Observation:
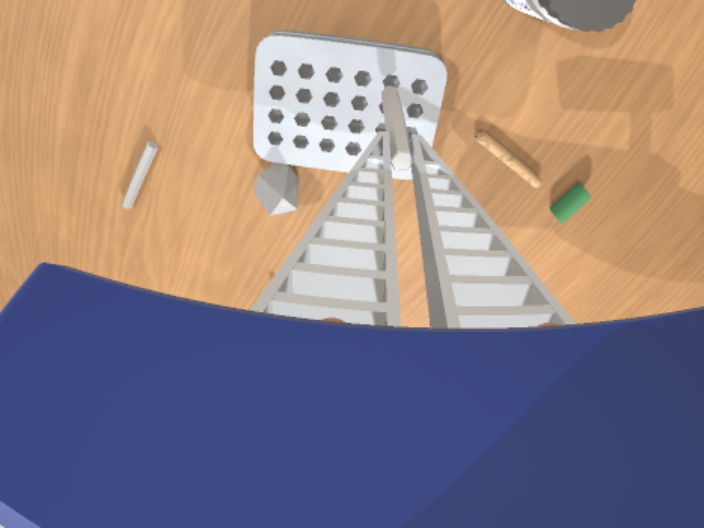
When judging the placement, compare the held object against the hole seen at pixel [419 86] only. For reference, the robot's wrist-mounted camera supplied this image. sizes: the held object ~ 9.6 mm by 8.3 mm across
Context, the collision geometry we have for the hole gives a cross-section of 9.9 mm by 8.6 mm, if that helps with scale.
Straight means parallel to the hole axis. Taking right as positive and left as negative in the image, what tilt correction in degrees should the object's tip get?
2°
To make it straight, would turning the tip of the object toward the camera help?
No
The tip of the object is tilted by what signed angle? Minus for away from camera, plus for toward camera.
+4°
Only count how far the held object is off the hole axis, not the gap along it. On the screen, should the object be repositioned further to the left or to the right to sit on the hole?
It should be repositioned further to the right.
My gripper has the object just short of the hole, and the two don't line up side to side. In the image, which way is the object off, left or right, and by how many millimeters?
Left, 16.3 mm
